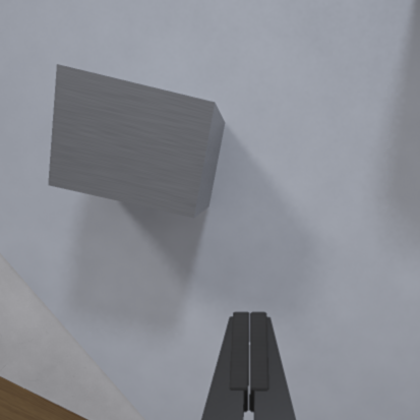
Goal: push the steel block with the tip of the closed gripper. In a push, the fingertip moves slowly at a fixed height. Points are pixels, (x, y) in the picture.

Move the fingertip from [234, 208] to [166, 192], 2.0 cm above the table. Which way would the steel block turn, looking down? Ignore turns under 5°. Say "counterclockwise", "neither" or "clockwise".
clockwise
